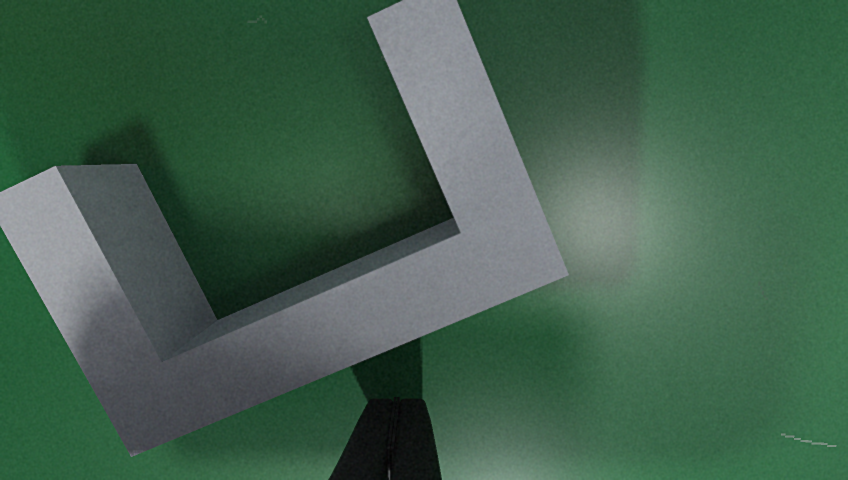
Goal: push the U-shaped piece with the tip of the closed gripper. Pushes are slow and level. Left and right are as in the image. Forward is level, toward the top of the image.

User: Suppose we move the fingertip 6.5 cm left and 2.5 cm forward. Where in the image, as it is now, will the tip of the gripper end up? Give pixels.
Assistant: (133, 316)

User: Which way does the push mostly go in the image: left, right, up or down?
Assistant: left

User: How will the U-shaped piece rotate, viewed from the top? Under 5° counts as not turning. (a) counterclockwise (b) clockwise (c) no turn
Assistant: b
